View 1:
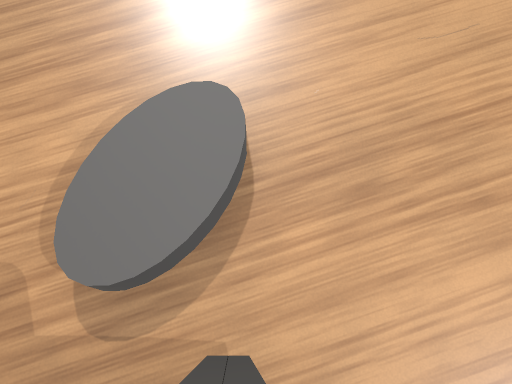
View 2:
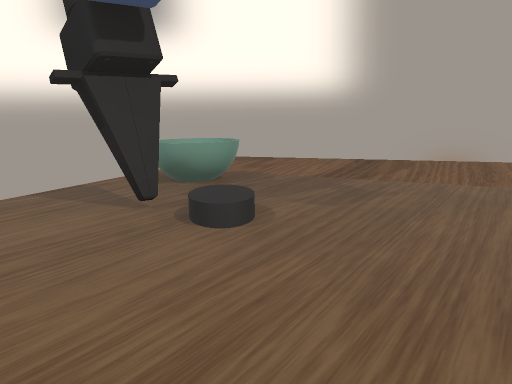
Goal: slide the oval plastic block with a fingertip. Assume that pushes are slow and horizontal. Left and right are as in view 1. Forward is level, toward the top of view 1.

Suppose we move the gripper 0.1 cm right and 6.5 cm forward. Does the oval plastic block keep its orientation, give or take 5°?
No.

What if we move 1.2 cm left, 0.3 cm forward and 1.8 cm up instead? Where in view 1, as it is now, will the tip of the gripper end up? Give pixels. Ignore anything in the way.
(177, 360)
